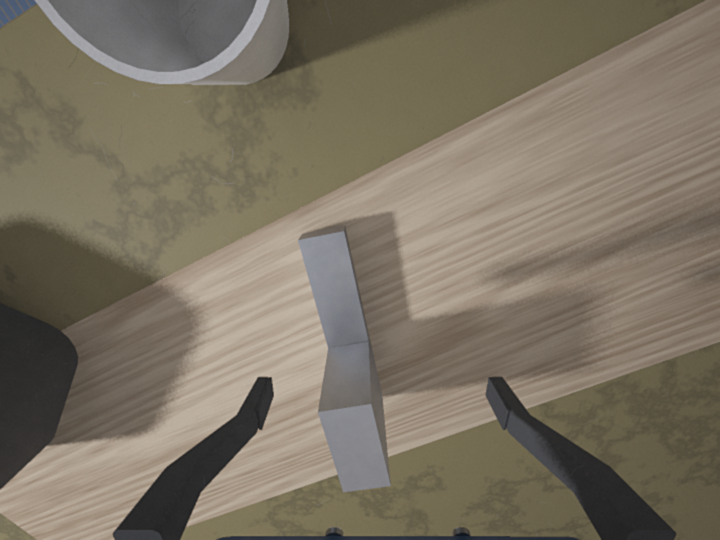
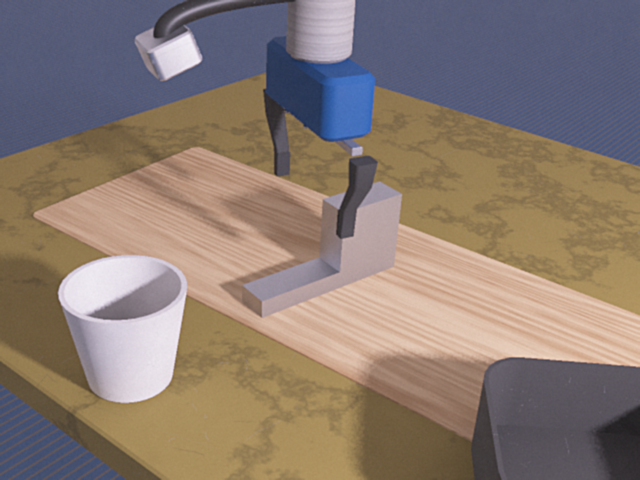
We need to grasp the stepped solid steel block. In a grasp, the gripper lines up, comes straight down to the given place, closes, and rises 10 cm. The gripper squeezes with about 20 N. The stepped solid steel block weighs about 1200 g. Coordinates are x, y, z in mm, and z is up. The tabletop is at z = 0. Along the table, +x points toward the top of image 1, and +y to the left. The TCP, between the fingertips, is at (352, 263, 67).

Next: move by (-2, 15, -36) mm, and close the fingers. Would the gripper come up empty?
Yes.
